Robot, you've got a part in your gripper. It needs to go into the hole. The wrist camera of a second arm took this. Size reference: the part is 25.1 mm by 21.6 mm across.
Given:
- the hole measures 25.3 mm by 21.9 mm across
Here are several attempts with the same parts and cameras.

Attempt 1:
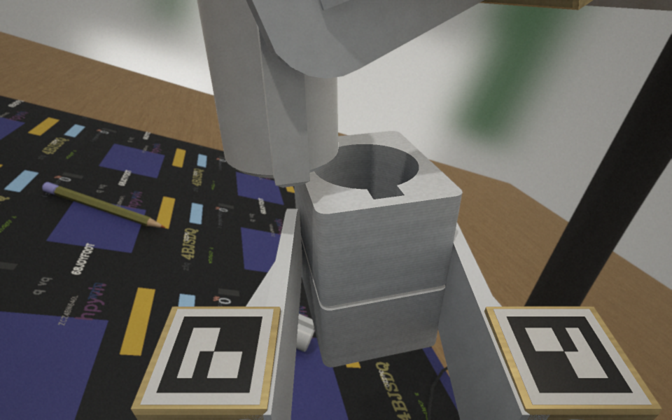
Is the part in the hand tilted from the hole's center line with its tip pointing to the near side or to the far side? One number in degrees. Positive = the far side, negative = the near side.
0
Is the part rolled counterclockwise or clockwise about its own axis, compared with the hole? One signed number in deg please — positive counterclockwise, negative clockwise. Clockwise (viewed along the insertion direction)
0
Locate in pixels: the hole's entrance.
[365, 164]

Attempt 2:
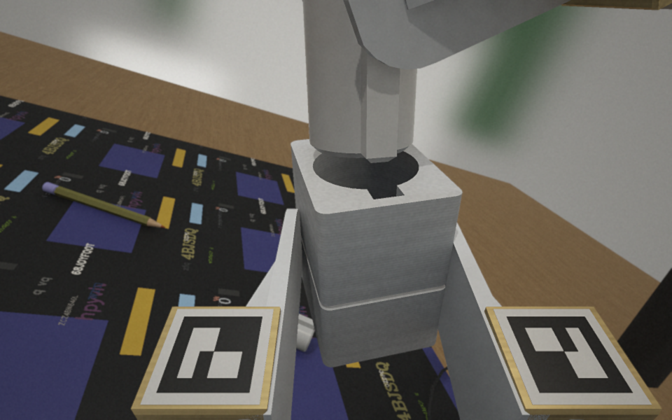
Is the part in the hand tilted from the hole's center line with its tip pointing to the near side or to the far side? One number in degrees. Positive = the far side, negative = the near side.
-9
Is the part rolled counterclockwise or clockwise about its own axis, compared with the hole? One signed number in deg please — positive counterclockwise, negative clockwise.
-2
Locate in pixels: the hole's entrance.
[365, 164]

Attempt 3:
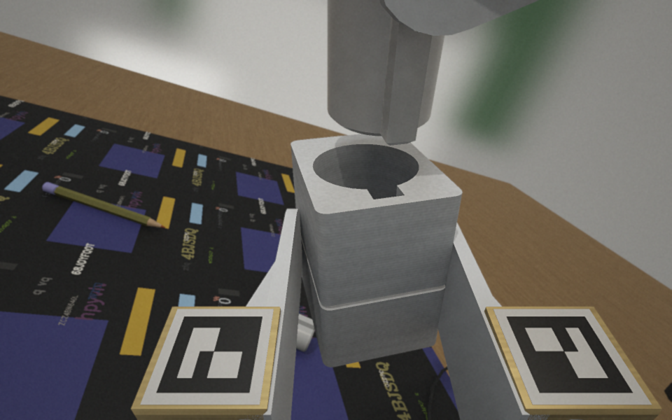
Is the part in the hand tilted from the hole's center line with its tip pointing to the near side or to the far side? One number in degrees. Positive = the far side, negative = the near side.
7
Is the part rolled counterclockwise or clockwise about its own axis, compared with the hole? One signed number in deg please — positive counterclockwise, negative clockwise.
-2
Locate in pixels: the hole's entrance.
[365, 164]

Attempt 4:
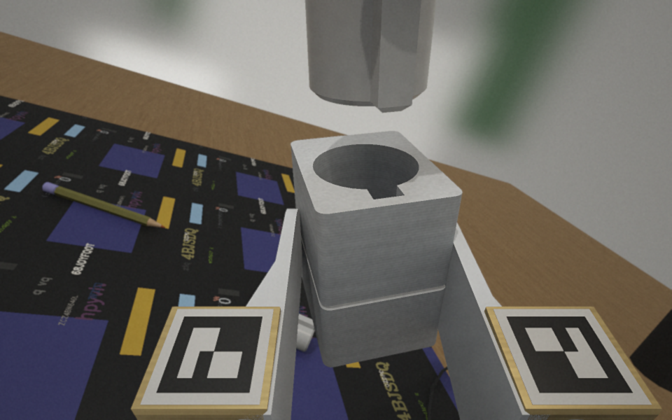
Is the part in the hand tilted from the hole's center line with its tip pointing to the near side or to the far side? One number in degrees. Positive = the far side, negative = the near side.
0
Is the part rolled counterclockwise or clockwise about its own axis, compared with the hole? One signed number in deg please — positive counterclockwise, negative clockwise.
0
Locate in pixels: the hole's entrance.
[365, 164]
